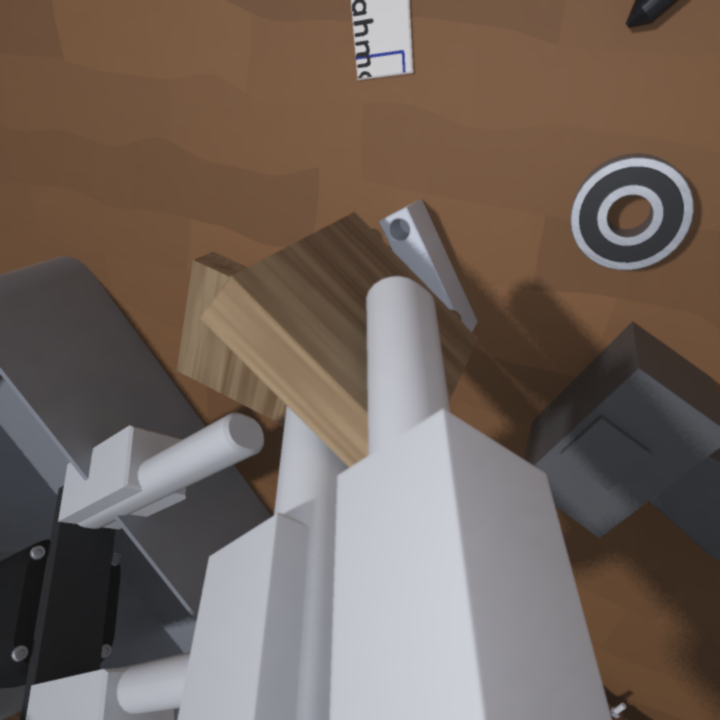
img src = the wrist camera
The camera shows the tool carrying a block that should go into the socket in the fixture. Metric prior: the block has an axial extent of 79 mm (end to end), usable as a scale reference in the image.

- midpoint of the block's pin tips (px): [412, 278]
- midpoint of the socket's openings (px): [423, 281]
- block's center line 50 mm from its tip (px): [357, 336]
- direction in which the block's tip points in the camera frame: [0.35, -0.40, 0.85]

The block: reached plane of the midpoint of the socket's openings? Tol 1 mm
yes
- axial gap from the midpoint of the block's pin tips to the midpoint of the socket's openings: 0.4 mm
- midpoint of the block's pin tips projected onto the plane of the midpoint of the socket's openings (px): [413, 278]
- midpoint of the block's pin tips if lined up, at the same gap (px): [423, 282]
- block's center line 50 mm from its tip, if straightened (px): [354, 335]

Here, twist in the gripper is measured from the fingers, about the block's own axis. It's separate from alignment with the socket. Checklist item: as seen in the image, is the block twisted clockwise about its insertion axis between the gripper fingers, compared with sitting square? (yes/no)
No

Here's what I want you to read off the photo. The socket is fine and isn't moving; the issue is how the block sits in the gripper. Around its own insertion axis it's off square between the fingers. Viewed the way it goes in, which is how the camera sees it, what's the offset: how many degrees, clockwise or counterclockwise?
4.4 degrees counterclockwise

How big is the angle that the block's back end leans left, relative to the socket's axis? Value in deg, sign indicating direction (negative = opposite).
-0.9

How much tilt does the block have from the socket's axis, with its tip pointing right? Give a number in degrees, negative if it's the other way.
-0.9

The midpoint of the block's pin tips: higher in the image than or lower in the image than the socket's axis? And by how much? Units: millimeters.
higher, 0.7 mm

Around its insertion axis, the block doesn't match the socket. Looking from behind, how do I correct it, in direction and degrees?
Clockwise by 19.8°

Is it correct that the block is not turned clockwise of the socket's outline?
Yes

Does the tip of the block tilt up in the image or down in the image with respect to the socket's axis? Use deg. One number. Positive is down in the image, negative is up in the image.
-0.2

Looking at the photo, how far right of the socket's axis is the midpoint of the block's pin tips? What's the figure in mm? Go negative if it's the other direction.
-3.4

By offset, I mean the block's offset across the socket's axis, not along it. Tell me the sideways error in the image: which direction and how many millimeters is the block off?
Left, 3.4 mm
